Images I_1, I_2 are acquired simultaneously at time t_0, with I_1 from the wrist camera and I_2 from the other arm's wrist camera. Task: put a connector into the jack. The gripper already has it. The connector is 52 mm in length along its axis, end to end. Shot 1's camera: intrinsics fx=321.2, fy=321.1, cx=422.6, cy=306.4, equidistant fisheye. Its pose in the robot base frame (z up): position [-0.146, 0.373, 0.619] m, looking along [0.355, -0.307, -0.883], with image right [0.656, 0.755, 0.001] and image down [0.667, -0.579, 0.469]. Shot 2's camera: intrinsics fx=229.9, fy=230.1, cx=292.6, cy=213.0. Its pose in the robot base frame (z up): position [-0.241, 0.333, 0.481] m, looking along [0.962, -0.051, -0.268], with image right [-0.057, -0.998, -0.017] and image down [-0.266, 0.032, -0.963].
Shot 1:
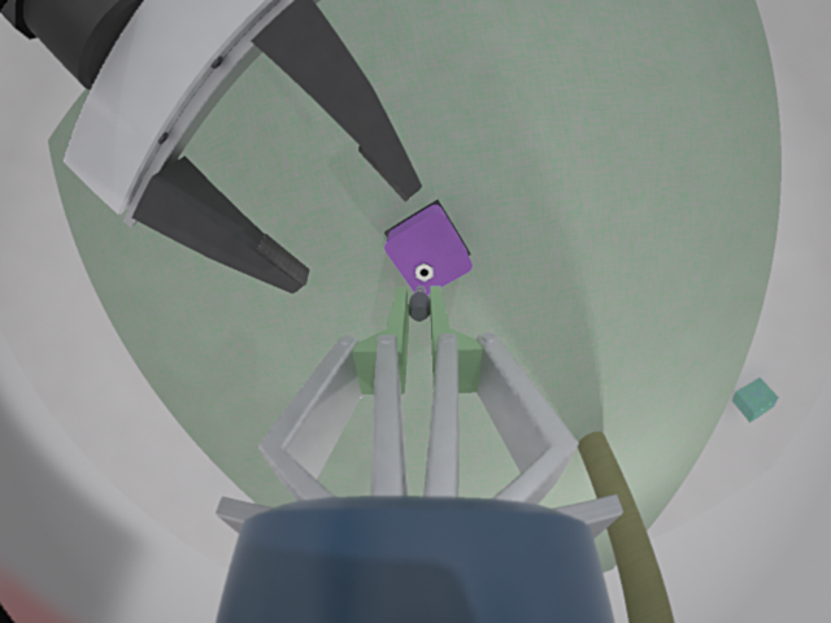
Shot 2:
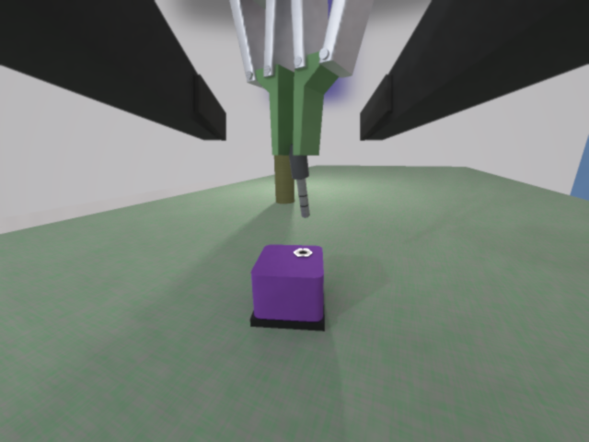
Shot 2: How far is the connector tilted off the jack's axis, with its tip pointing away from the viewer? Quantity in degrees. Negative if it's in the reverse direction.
+10.1

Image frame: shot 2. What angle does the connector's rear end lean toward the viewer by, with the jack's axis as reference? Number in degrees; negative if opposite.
+10.1

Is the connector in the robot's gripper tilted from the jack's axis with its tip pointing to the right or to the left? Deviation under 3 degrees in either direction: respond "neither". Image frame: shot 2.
Right

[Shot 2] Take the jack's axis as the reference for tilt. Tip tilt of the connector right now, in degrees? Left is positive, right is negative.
-6.5°

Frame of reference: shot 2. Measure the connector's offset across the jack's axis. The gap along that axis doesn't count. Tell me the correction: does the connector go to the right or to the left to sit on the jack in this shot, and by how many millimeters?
To the left, 2.2 millimeters

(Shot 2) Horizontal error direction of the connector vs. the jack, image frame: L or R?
R
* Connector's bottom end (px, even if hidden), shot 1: (420, 290)
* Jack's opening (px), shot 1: (424, 272)
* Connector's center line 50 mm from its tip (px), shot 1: (419, 313)
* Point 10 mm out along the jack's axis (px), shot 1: (424, 278)
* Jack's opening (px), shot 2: (302, 252)
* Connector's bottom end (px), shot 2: (305, 216)
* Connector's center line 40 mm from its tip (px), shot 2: (298, 161)
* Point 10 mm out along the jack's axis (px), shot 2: (302, 240)
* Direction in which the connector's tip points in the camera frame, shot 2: [0.14, 0.90, 0.42]
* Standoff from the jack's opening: 28.8 mm
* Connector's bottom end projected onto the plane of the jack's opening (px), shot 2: (305, 253)
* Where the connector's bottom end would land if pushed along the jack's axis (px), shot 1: (420, 273)
